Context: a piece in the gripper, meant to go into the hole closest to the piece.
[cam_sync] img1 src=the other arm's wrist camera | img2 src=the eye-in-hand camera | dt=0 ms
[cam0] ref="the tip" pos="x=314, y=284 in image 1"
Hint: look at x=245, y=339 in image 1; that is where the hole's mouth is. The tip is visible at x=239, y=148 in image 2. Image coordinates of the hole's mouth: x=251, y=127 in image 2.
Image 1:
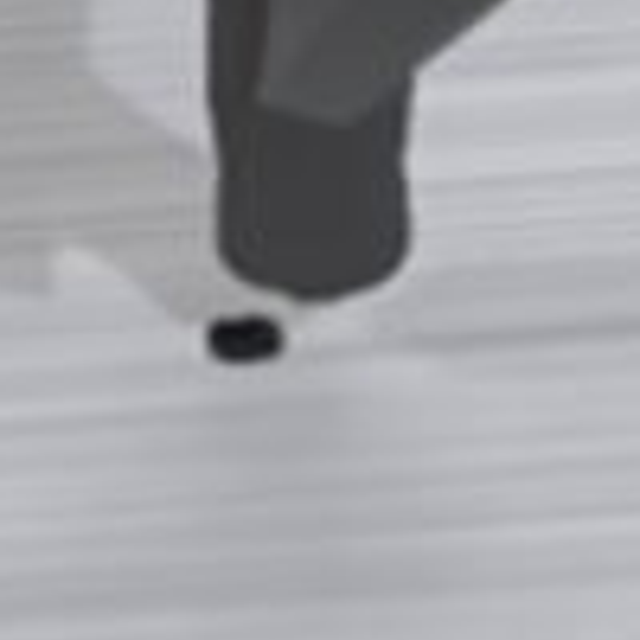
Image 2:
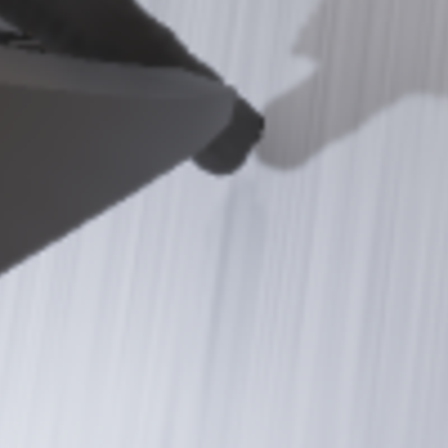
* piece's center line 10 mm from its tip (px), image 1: x=311, y=186
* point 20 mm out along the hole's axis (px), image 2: x=207, y=96
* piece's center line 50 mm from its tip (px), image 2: x=85, y=19
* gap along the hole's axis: 4.6 mm
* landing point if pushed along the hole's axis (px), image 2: x=248, y=154
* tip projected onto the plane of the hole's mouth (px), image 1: x=308, y=331
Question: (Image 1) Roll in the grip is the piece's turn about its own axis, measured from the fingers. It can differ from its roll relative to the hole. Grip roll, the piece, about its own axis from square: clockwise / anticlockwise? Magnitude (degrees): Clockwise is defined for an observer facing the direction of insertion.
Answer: Unclear from this view: somewhere between 6.0 degrees clockwise and 22.0 degrees anticlockwise. A closer look or another angle would help.
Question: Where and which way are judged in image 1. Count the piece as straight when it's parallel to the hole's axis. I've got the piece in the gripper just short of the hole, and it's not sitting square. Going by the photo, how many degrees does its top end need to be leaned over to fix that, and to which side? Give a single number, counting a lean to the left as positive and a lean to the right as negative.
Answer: -4.5°
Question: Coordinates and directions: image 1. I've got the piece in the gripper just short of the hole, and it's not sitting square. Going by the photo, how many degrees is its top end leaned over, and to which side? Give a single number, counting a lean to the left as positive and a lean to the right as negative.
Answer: 4.5°
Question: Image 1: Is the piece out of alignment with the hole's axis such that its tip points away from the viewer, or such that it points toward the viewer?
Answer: away
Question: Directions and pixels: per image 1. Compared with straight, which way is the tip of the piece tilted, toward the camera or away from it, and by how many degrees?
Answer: Away from the camera, 4.9°
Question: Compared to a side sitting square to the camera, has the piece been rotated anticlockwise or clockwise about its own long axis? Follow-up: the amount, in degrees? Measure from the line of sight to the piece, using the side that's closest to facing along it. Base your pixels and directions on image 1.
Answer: Unclear from this view: probably between 10.0 degrees clockwise and 18.0 degrees anticlockwise. A closer look or another angle would help.
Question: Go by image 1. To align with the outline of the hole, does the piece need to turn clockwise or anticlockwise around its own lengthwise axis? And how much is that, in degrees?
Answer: Hard to tell from this view: probably between 10.0 degrees anticlockwise and 38.0 degrees anticlockwise. I'd look again from closer, or from another side.
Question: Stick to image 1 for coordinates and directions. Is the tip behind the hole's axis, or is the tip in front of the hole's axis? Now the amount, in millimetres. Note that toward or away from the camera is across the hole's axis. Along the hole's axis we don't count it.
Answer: behind, 1.1 mm
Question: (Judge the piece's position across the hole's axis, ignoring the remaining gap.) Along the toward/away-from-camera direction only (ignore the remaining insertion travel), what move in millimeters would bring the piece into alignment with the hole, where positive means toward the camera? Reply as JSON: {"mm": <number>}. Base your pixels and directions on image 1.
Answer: {"mm": 1.1}
